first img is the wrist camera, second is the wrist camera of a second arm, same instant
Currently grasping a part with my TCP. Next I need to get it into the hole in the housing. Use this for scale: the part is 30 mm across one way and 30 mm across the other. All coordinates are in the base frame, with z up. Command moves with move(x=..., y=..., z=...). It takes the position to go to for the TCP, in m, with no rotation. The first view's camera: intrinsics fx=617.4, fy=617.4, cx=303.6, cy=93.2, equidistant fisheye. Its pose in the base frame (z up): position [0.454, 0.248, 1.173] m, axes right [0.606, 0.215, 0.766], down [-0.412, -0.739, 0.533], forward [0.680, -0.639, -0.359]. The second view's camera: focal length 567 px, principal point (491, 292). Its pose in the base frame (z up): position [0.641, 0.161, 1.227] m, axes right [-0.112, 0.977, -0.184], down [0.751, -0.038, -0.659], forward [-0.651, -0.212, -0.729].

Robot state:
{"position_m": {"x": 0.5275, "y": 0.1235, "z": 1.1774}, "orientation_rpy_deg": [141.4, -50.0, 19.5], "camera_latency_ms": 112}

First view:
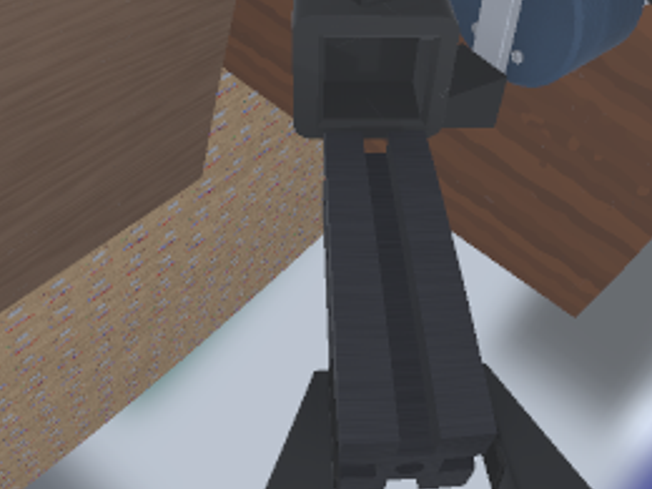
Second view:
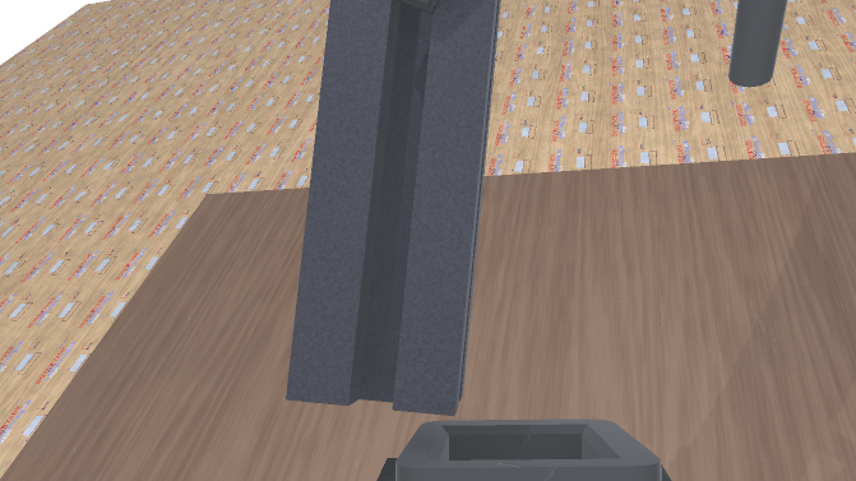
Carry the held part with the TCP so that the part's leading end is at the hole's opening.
move(x=0.5313, y=0.1495, z=1.1673)
